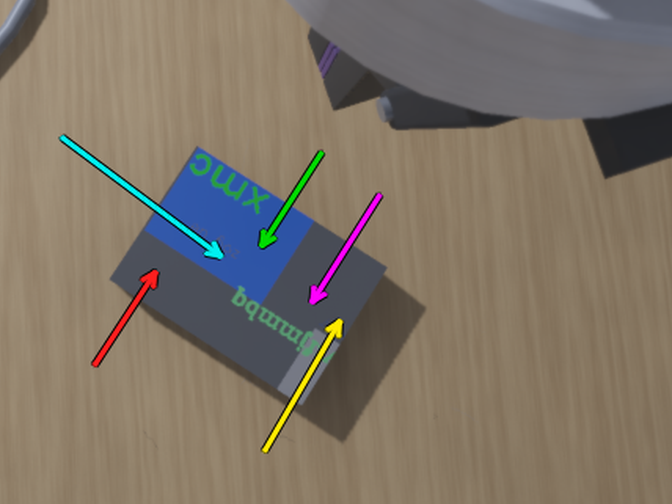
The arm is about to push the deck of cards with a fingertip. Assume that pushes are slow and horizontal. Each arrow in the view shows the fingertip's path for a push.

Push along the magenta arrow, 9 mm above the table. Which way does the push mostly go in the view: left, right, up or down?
down

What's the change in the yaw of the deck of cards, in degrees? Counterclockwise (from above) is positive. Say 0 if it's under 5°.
-35
